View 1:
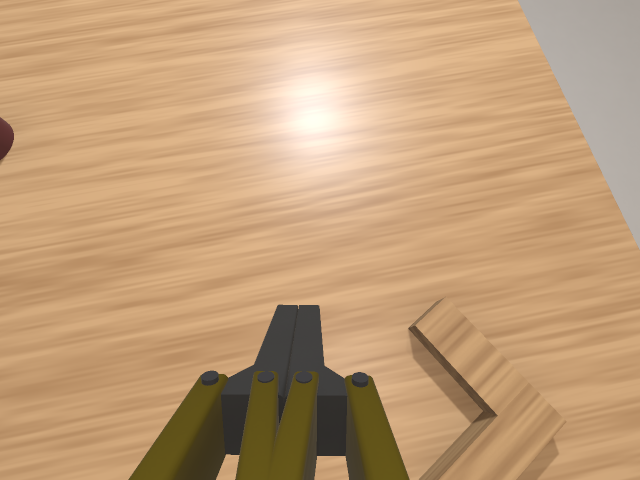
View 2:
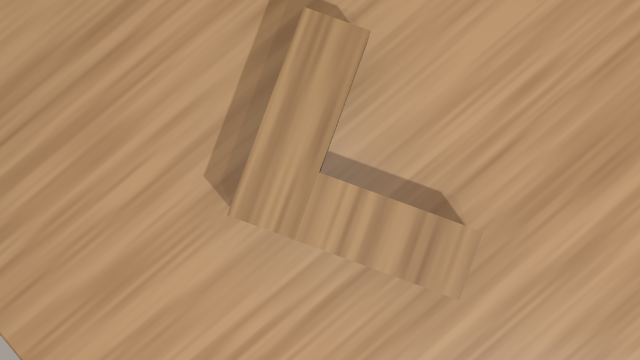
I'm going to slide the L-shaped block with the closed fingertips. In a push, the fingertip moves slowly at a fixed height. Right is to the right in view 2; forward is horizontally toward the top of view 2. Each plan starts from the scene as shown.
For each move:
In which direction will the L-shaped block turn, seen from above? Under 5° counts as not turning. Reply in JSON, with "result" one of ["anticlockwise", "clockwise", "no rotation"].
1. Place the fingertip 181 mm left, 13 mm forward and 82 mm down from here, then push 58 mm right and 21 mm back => {"result": "no rotation"}
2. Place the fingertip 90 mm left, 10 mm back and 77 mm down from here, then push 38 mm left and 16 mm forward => {"result": "anticlockwise"}
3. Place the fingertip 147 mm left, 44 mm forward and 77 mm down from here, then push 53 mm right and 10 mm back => {"result": "clockwise"}
